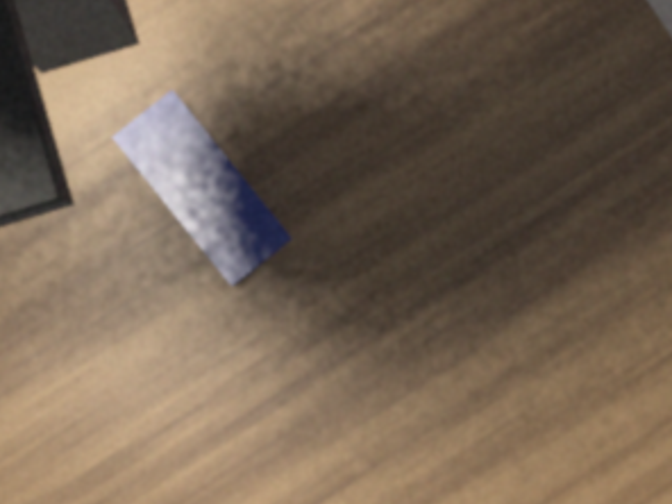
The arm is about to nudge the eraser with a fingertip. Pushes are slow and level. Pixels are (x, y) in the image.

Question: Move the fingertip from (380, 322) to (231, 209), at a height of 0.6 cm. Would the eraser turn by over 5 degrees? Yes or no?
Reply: No
